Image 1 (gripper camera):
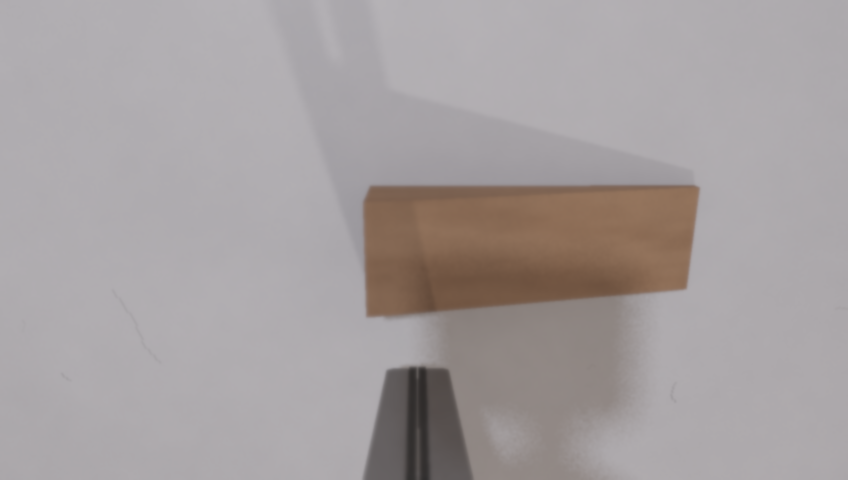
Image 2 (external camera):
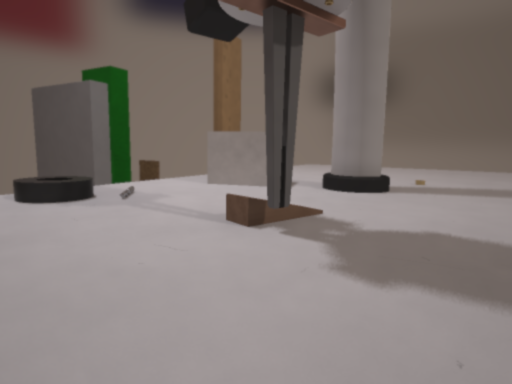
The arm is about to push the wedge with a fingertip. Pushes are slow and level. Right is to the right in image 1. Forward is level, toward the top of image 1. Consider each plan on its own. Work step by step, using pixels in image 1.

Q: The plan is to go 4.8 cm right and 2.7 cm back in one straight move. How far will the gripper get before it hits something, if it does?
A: Path of the gripper's tip: [417, 377] to [606, 470]
Height above the table: 1.6 cm to 1.6 cm
Nothing is in the way.
Answer: All the way

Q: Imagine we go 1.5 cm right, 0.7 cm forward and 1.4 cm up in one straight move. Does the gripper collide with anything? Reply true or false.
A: Path of the gripper's tip: [417, 377] to [488, 381]
Height above the table: 1.6 cm to 2.9 cm
Nothing is in the way.
Answer: false

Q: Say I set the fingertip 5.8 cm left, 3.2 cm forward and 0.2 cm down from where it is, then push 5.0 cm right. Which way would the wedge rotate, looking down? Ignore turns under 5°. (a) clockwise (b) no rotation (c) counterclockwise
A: Center of mass: [494, 244]
Path: [163, 251] to [379, 250]
Looking along the push, its line passes 0.1 cm left of the center of mass.
That leaves almost no lever to turn it.
Answer: b

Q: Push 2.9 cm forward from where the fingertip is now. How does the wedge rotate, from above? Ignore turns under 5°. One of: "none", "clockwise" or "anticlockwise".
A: Center of mass: [494, 244]
Path: [417, 377] to [417, 265]
Looking along the push, its line passes 1.9 cm left of the center of mass.
Pushing on the left turns it clockwise.
Answer: clockwise

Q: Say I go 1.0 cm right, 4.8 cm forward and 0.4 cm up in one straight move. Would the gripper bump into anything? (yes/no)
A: Path of the gripper's tip: [417, 377] to [462, 183]
Height above the table: 1.6 cm to 2.0 cm
After 1.6 cm, a finger hits the wedge at [400, 312].
Answer: yes

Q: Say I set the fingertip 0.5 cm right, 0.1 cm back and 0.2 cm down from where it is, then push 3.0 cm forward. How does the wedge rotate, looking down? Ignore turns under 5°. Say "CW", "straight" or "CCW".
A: Center of mass: [494, 244]
Path: [437, 376] to [438, 261]
Looking along the push, its line passes 1.4 cm left of the center of mass.
Pushing on the left turns it clockwise.
Answer: CW

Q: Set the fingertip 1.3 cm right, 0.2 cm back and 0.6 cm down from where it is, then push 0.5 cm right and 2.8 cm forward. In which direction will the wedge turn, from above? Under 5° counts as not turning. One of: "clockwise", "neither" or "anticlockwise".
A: Center of mass: [494, 244]
Path: [468, 373] to [490, 269]
The line of the push goes through the center of mass.
That leaves almost no lever to turn it.
Answer: neither

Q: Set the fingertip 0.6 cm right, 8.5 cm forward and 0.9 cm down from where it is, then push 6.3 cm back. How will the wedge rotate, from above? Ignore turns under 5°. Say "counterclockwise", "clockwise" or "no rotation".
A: Center of mass: [494, 244]
Path: [444, 8] to [441, 283]
Looking along the push, its line passes 1.3 cm right of the center of mass.
Pushing on the right turns it counterclockwise.
Answer: counterclockwise
